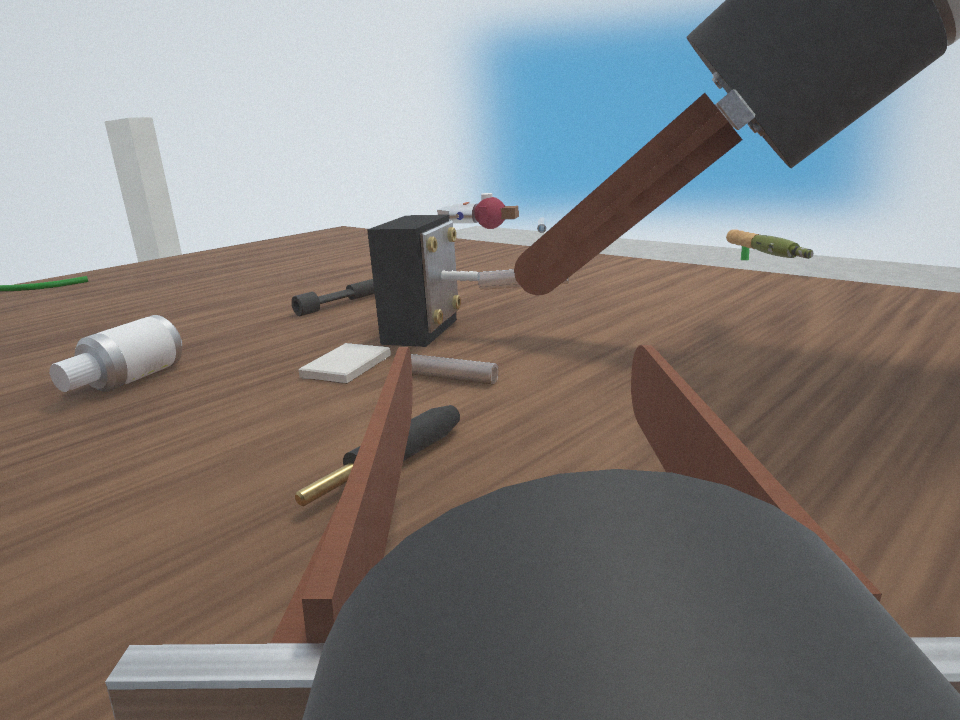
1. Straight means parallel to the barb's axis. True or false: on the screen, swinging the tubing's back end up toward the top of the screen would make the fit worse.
True

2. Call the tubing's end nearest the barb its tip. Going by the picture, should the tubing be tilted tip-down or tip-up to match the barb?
tip-up

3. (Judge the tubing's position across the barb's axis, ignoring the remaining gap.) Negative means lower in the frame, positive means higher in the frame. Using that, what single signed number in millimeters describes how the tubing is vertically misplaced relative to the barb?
-2.0 mm

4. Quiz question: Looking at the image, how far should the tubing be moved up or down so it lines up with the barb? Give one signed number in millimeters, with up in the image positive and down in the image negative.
+2.0 mm

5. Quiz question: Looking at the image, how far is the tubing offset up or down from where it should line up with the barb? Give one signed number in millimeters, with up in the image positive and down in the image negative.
-2.0 mm
